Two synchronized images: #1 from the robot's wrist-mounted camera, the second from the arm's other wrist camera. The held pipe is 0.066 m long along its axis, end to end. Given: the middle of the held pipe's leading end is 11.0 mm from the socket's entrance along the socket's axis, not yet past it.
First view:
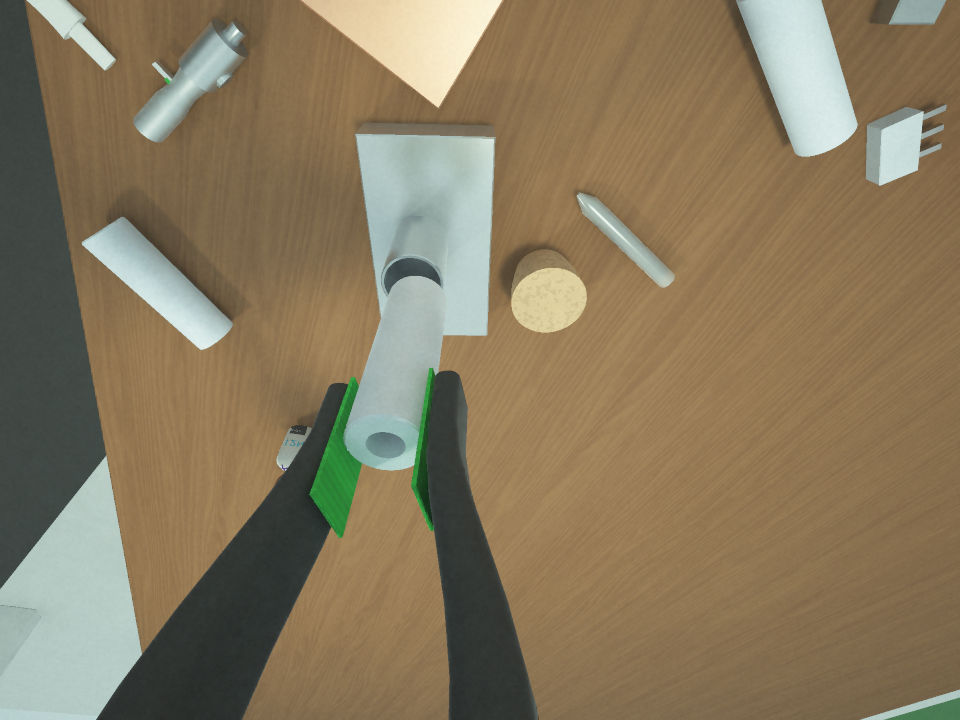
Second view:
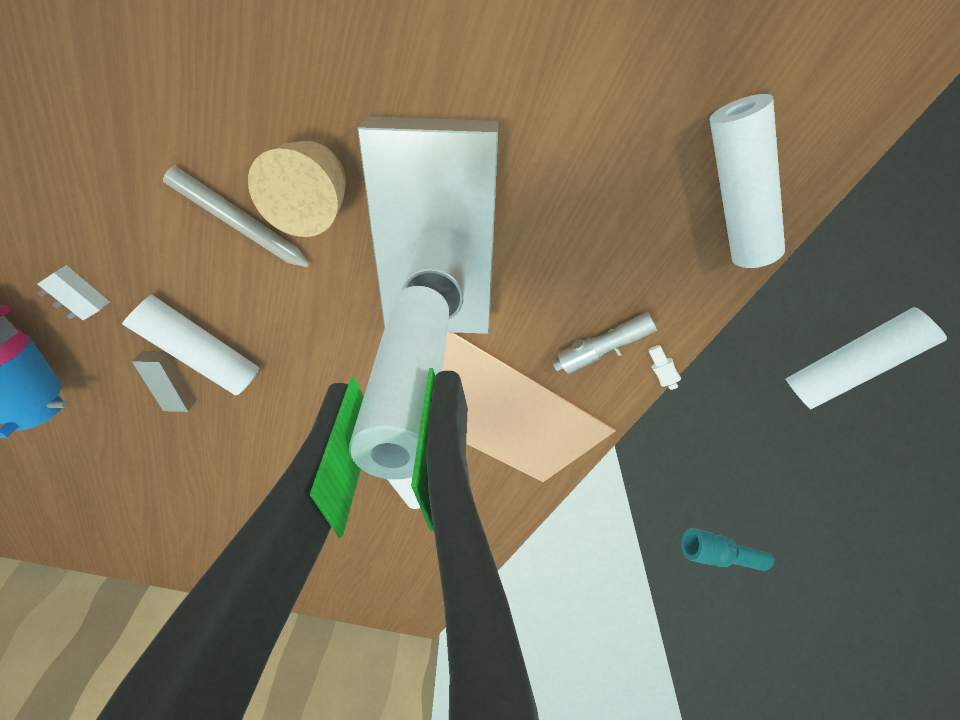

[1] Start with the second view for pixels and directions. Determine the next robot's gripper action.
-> Shift the held pipe 3.1 mm right. Then guide it straight in.
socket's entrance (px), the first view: (412, 283)
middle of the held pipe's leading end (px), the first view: (417, 301)
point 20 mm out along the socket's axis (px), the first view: (406, 313)
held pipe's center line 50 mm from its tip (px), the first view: (395, 400)
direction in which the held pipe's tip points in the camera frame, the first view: [0.01, -0.63, 0.77]
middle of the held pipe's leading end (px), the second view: (420, 311)
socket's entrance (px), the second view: (432, 297)
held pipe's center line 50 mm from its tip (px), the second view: (399, 410)
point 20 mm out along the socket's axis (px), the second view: (425, 327)
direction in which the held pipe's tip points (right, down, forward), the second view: [0.01, -0.63, 0.77]
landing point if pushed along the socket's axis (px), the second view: (424, 295)
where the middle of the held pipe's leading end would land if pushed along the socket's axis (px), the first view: (420, 286)

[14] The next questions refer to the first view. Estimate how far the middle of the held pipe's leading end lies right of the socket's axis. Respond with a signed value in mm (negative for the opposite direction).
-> 3.1

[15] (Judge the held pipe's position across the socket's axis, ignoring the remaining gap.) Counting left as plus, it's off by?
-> -3.1 mm
